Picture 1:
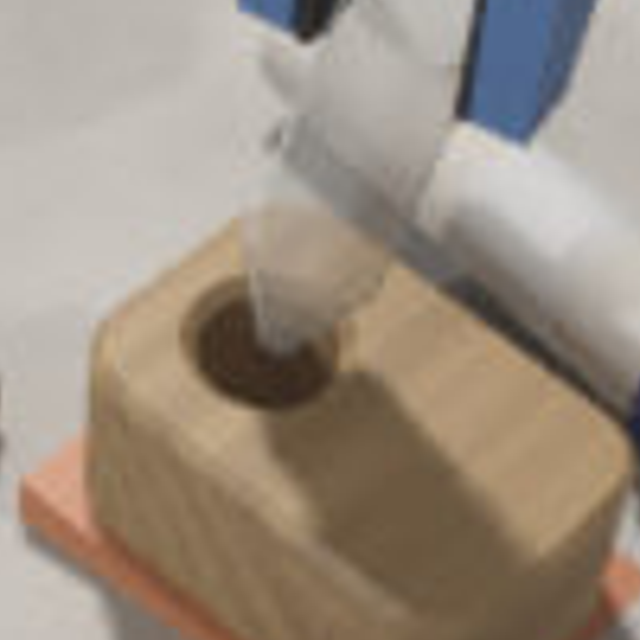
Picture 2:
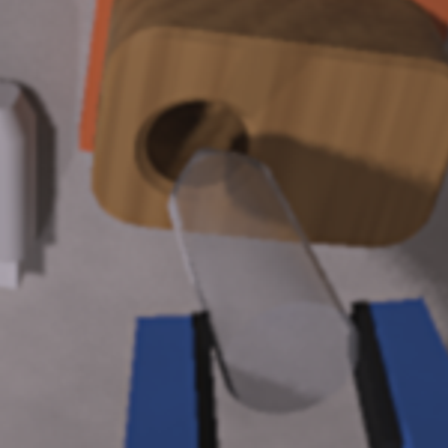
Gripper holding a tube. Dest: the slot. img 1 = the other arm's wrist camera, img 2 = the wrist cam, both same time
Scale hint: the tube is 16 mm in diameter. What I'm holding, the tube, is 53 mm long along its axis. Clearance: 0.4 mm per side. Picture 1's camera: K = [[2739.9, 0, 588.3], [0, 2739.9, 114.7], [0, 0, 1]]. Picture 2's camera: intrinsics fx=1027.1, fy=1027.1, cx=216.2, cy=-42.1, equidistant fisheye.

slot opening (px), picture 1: (269, 341)
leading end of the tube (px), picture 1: (276, 340)
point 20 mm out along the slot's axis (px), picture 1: (284, 225)
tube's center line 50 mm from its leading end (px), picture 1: (414, 25)
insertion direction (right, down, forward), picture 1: [-0.16, 0.69, 0.71]
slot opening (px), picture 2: (198, 151)
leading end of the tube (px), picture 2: (205, 159)
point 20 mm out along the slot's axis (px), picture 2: (203, 229)
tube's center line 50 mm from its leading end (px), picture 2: (285, 346)
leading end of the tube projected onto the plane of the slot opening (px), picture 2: (205, 153)
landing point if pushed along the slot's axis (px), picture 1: (275, 348)
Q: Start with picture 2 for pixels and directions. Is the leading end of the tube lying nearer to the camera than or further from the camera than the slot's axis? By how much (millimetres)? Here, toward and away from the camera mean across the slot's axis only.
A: further, 0.5 mm
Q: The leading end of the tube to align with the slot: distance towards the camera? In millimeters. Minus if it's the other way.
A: 0.5
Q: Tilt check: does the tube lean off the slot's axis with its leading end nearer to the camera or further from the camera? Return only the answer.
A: further
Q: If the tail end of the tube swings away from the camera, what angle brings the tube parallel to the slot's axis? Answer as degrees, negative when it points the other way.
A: 8
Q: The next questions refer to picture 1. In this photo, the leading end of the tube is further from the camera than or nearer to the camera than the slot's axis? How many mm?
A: nearer, 0.9 mm
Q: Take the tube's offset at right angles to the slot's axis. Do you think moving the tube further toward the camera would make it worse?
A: Yes
